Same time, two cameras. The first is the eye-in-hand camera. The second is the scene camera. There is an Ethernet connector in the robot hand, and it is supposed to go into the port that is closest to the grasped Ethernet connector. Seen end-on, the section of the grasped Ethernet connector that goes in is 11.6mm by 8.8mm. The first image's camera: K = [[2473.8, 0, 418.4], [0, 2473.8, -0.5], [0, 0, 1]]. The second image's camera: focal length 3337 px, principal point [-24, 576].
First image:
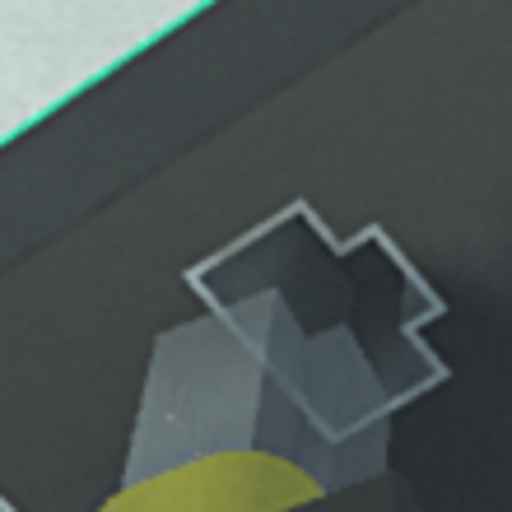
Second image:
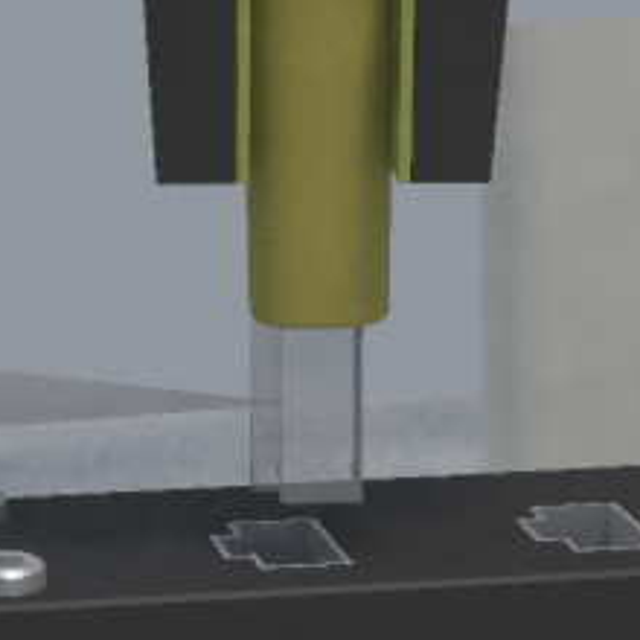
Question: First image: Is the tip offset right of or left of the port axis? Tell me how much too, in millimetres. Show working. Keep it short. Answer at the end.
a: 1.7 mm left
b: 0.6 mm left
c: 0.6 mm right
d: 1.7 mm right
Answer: Tip at [270, 399], port at [317, 324]
Gap along the axis ≈ 5.1 mm
Pushed straight in, it lands at [280, 345]
Its miss has a component of 33.6 px left
Scale that way ≈ 19.23 px/mm
Offset = 33.6 / 19.23 = 1.7 mm
So: a

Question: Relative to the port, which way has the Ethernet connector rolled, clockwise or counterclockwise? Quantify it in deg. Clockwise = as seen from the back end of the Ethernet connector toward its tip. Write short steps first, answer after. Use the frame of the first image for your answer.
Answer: Across its tip, its midline runs from [192, 430] to [348, 368]
Matched to the port, that would run from [201, 442] to [339, 355]
So it's rolled about 11° clockwise
So: 11° clockwise

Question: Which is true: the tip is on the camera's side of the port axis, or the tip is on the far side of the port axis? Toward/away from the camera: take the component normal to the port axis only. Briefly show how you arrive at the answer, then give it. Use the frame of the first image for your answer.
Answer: The first image: tip at [270, 399], port at [317, 324]
The second image: tip at [317, 484], port at [288, 543]
Let g be the gap along the axis, d the offset away from the first image's camera, and s the offset to the right in the first image
s ≈ -1.7 mm
In the first image it looks 4.1 mm out along the axis: 0.53 g + 0.85 d + 0.01 s = 4.1
In the second image it looks 5.0 mm out along the axis: 0.95 g + 0.26 d + 0.16 s = 5.0
Solving: g = 5.1 mm, d = 1.7 mm
So: far side

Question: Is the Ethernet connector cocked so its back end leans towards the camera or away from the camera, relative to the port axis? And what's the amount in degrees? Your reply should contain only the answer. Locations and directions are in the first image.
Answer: 1° towards
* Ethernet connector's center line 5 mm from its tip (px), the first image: [261, 455]
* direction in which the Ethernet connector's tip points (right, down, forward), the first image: [0.03, -0.40, 0.92]
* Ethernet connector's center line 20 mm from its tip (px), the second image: [317, 249]
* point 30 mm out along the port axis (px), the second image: [296, 191]
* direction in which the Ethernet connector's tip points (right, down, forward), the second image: [0.03, 0.95, 0.31]
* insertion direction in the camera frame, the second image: [0.01, 0.95, 0.31]
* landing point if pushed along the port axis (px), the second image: [316, 542]

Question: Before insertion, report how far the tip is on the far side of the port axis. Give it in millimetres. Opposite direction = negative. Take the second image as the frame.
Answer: 0.5
